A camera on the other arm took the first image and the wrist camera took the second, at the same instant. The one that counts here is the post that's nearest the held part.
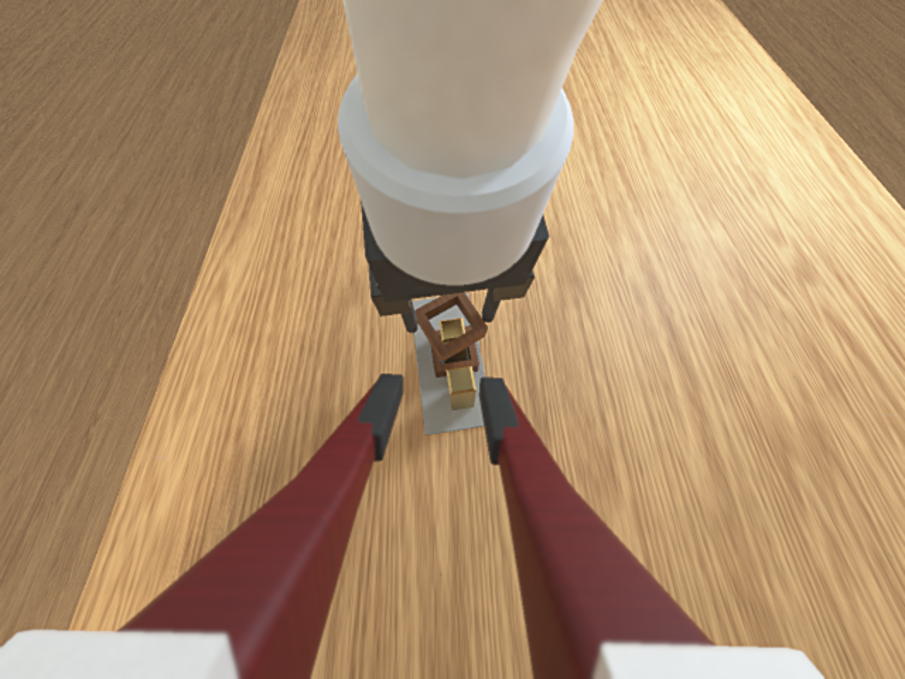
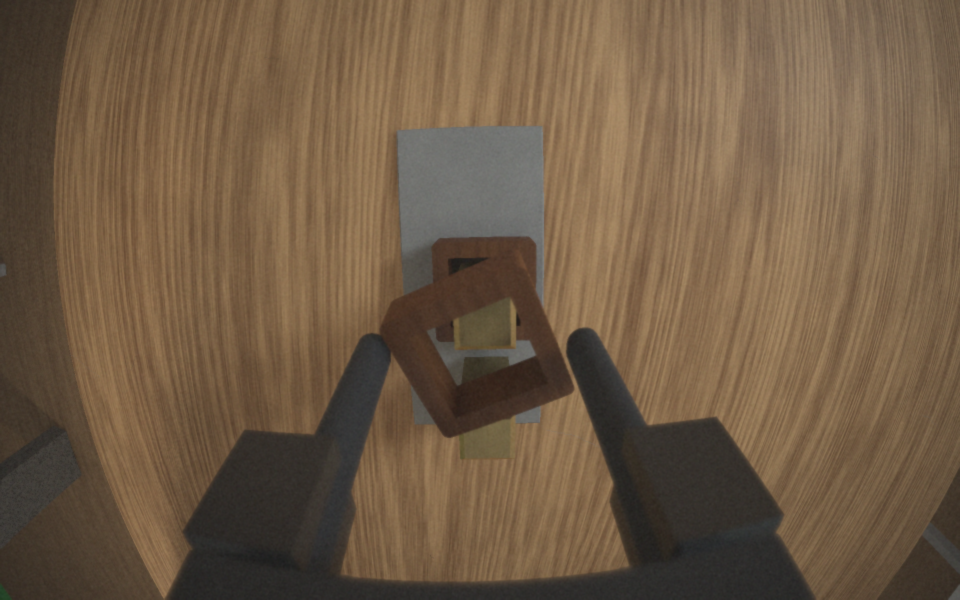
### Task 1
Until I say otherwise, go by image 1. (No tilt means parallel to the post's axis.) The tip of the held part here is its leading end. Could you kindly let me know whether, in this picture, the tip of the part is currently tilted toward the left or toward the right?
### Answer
The tip is tilted toward the left.
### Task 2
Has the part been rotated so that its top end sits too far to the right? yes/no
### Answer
yes
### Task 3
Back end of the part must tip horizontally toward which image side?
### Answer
Left
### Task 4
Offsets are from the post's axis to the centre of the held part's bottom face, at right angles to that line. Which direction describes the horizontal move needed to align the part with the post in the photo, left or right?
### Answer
Right
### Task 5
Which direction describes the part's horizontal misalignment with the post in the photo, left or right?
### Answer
Left
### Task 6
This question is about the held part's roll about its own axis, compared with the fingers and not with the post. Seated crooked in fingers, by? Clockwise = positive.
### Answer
-23°
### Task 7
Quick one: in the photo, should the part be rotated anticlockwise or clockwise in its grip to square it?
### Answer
It should be rotated clockwise in its grip.
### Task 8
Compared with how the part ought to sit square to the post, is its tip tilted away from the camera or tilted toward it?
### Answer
Away from the camera
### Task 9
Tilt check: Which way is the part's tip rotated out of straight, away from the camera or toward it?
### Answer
The tip is rotated 8° away from the camera.
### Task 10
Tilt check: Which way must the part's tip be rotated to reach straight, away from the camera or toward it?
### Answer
The tip must be rotated 8° toward the camera.
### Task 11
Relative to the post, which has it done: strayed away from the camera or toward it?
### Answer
toward
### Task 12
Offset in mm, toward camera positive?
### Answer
2 mm
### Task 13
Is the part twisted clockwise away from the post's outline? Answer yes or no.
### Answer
No
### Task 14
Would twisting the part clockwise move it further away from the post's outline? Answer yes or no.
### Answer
No
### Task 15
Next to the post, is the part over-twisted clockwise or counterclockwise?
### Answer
counterclockwise
